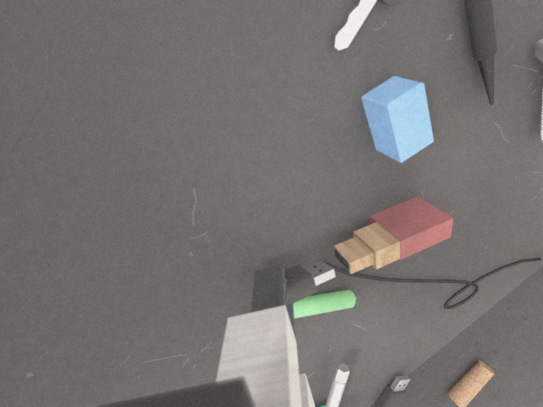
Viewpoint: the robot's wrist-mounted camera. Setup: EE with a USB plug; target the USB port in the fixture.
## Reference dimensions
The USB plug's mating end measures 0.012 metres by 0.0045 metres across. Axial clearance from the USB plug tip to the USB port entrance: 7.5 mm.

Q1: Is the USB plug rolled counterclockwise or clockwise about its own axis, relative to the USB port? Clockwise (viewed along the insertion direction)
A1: Counterclockwise

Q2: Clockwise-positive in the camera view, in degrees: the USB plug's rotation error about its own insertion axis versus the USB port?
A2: -14°

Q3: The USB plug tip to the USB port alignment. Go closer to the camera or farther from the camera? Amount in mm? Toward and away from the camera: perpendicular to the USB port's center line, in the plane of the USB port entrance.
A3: Closer, 1.4 mm

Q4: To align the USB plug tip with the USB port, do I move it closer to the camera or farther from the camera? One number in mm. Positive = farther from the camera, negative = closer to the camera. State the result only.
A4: -1.4

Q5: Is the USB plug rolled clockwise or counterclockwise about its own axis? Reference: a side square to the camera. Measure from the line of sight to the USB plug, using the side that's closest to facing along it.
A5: Clockwise

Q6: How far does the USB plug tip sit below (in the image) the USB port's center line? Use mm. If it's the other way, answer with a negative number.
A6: 1.1

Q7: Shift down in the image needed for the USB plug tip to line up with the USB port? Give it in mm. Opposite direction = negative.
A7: -1.1

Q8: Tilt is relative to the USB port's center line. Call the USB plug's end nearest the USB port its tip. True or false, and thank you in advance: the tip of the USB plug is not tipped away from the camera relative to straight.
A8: False

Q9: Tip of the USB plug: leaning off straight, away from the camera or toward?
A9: Away
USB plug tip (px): (328, 268)
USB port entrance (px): (341, 259)
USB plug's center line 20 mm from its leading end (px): (292, 284)
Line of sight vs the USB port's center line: 69°
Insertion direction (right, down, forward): [0.91, -0.34, 0.23]
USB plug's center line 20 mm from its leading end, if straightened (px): (291, 284)
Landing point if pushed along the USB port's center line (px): (341, 262)
